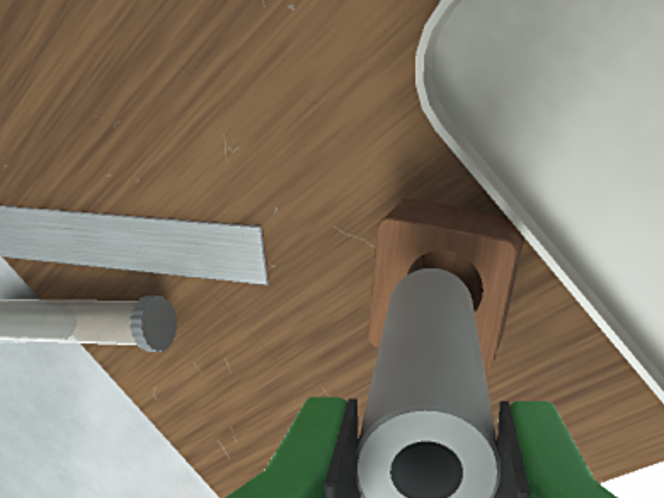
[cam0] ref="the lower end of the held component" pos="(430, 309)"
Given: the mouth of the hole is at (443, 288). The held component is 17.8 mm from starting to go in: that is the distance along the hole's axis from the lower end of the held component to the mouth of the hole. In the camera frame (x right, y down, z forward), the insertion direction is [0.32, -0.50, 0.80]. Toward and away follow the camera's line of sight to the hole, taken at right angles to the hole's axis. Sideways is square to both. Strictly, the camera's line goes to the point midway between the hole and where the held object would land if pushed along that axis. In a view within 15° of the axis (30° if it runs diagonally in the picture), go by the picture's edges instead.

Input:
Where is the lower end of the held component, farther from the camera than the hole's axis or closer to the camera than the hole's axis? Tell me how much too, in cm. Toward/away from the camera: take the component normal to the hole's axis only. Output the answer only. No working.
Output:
Closer, 0.01 cm
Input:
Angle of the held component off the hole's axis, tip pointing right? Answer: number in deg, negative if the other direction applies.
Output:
-9
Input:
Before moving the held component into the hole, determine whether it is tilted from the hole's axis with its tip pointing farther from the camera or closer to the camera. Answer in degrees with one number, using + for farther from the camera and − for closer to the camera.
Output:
+12
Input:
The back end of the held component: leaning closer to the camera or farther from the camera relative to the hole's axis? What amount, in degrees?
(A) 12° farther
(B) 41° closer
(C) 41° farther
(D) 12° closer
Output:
D
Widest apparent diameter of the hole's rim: 79 px
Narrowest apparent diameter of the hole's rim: 73 px
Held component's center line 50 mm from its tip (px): (428, 371)
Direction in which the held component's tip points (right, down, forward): [0.09, -0.42, 0.90]
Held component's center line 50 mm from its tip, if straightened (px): (381, 389)
